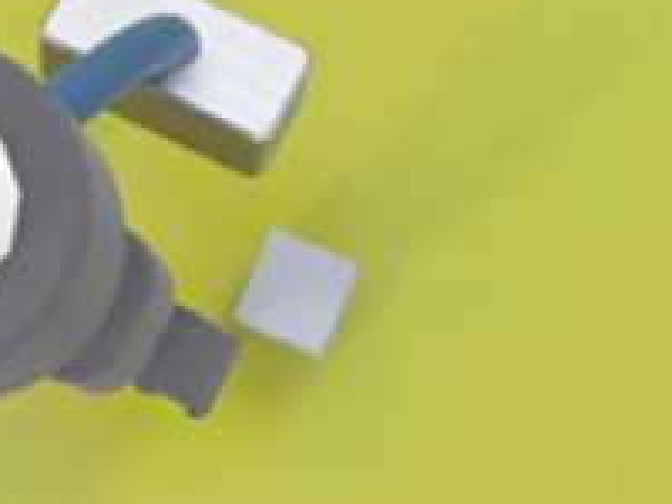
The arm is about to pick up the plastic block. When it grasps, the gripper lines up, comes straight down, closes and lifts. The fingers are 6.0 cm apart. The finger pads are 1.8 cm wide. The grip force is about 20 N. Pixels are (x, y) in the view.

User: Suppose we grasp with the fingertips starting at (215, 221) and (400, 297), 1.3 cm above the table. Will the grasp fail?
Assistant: No
